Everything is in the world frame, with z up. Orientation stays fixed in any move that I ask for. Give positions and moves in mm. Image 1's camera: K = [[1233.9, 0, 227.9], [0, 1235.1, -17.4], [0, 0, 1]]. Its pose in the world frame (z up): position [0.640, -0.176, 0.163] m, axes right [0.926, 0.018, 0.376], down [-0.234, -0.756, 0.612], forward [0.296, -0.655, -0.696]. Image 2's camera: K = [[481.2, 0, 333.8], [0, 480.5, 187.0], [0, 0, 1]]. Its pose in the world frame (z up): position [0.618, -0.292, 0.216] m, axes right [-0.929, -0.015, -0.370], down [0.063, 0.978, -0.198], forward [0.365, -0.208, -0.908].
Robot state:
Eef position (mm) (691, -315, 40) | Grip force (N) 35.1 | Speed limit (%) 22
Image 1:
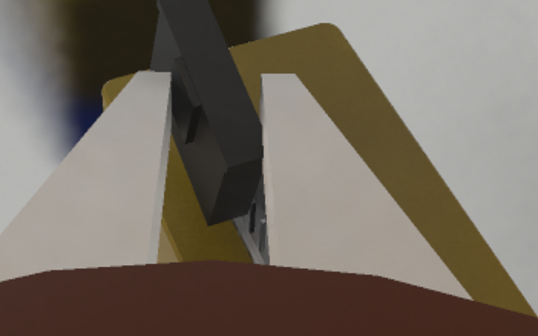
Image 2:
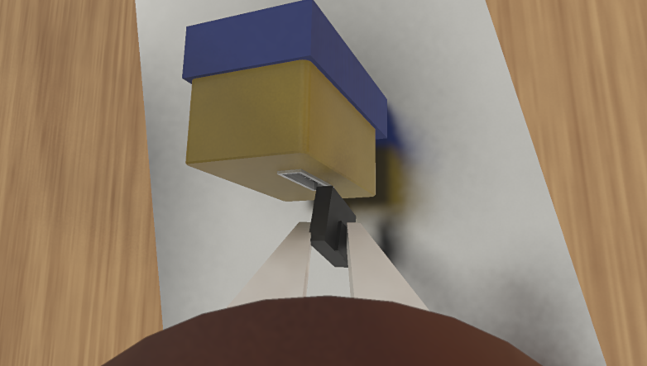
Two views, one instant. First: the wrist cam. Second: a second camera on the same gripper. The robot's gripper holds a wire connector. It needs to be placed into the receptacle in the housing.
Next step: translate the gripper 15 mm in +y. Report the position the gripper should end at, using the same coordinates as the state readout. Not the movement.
(691, -300, 40)
